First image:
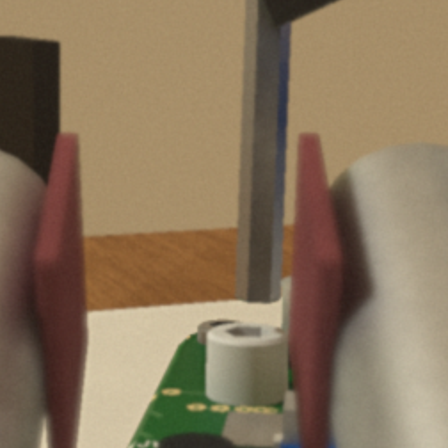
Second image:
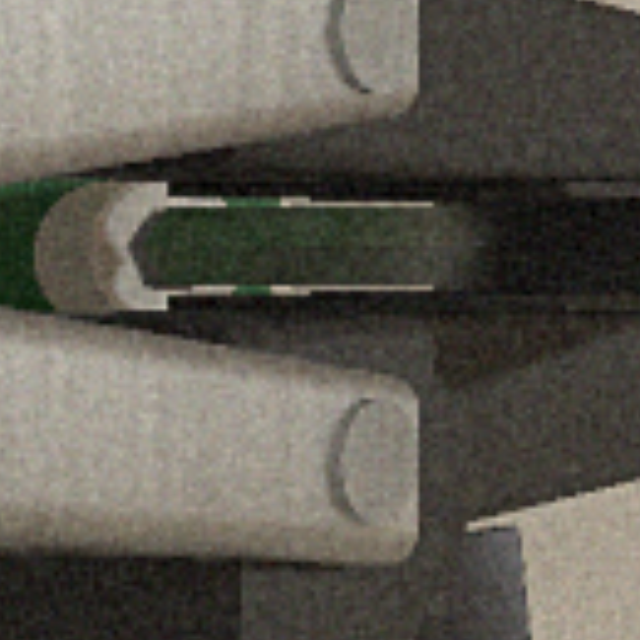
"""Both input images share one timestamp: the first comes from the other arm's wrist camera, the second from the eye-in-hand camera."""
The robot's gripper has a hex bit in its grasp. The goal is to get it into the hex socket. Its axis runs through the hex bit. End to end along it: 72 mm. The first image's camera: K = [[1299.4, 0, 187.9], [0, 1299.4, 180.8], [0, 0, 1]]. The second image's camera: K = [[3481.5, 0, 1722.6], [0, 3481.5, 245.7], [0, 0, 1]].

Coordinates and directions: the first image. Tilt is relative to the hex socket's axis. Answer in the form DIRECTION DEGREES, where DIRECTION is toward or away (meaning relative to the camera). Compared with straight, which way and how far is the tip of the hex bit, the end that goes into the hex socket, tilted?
toward 3.2
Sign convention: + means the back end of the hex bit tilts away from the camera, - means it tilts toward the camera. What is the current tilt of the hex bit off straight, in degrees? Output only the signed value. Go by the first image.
+3.2
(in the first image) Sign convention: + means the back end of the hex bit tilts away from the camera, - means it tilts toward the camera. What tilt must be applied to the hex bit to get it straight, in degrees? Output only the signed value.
-3.2
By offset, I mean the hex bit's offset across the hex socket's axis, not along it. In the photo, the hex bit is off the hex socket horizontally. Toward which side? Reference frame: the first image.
The right side
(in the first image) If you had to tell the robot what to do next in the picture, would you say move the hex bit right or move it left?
I'd say move it left.
